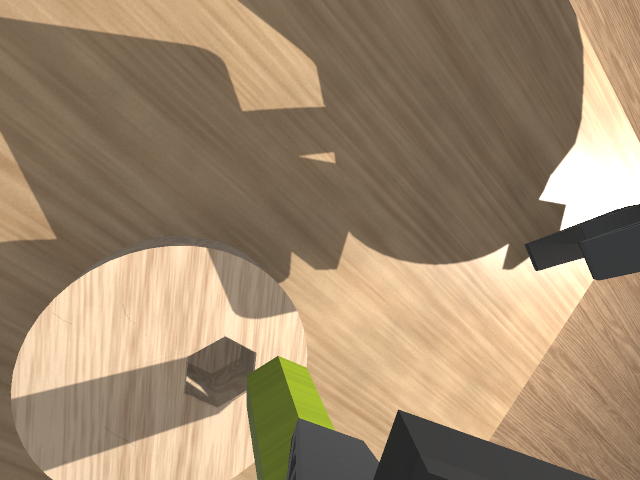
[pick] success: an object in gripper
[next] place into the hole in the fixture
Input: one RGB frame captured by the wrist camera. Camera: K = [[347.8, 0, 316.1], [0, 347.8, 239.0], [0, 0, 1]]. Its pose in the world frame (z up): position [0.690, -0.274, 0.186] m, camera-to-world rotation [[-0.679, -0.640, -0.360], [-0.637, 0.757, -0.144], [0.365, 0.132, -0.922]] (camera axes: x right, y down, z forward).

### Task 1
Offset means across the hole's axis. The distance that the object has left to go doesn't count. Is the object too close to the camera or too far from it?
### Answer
Too far
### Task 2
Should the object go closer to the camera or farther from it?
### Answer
Closer
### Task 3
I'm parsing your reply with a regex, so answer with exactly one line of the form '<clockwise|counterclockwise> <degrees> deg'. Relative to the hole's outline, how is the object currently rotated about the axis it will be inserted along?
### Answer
counterclockwise 6 deg
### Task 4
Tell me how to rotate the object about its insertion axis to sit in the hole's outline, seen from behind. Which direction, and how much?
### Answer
Clockwise, 6 degrees
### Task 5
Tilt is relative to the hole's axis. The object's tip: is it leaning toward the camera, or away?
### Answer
toward
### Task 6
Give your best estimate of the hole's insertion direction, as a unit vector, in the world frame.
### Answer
[0.00, 0.00, -1.00]
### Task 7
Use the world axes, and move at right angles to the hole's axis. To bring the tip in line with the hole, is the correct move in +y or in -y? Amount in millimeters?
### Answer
10 mm +y
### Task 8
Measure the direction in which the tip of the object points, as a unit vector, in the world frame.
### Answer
[0.01, -0.13, -0.99]
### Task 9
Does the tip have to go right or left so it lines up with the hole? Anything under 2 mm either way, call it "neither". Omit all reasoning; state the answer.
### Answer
left
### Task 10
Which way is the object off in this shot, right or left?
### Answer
It's off to the right.
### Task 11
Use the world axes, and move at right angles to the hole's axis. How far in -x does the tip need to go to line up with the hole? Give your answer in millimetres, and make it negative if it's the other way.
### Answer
-15
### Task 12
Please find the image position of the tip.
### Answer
(277, 386)
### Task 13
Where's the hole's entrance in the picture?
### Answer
(221, 373)
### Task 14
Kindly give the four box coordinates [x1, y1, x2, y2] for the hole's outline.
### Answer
[185, 339, 254, 406]
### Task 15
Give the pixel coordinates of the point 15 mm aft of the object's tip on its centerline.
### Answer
(285, 416)
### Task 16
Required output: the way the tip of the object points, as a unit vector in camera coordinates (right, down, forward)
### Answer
[-0.29, -0.24, 0.93]
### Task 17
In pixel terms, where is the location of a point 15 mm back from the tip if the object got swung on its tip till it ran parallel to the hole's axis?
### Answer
(289, 411)
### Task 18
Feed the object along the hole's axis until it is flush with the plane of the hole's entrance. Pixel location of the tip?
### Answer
(269, 370)
